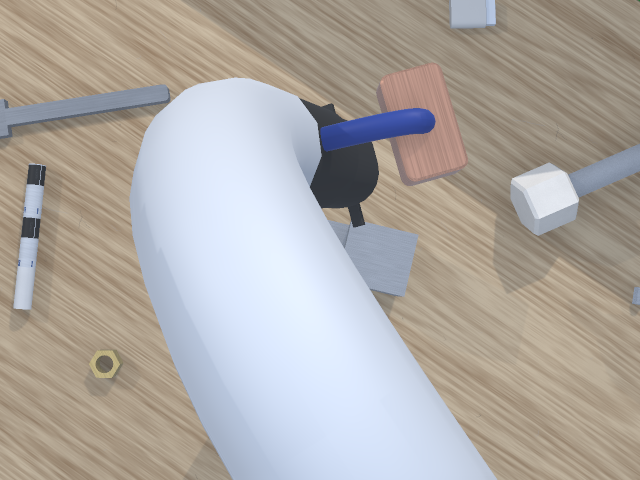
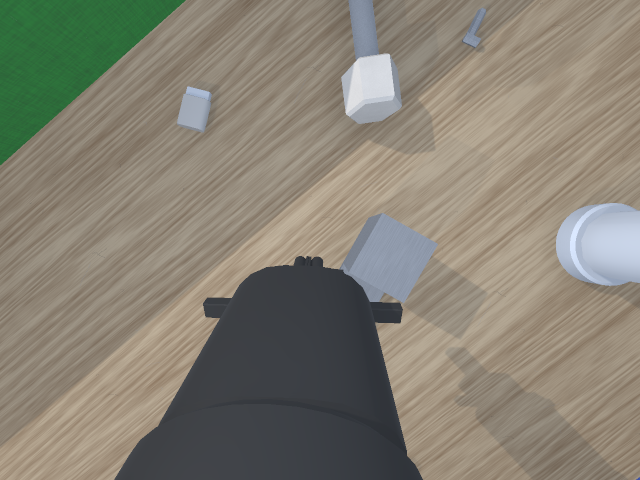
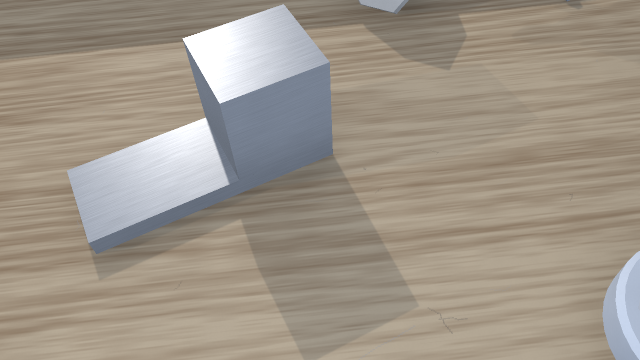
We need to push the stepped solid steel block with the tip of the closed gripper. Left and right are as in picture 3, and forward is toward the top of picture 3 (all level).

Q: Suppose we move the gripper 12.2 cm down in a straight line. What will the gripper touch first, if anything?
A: The stepped solid steel block
